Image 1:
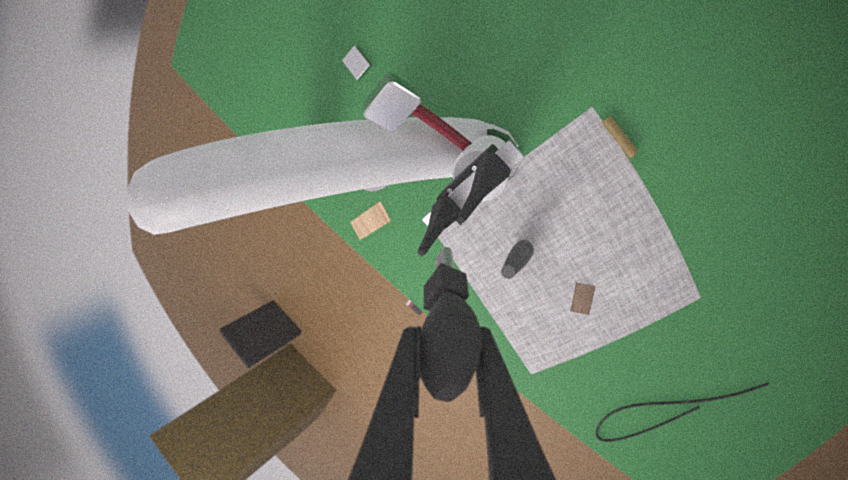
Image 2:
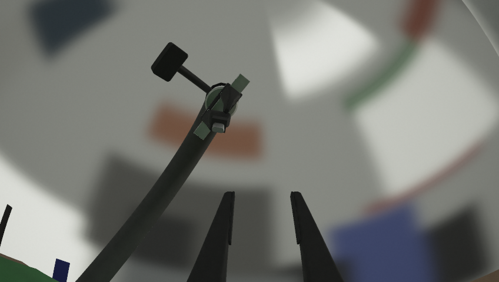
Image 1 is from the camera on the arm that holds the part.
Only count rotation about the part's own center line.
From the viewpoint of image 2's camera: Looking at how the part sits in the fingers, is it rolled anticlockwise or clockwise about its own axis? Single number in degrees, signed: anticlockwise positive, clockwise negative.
28

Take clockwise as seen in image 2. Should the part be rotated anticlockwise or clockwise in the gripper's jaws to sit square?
clockwise

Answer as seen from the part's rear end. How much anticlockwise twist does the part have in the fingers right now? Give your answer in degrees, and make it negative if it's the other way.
-28
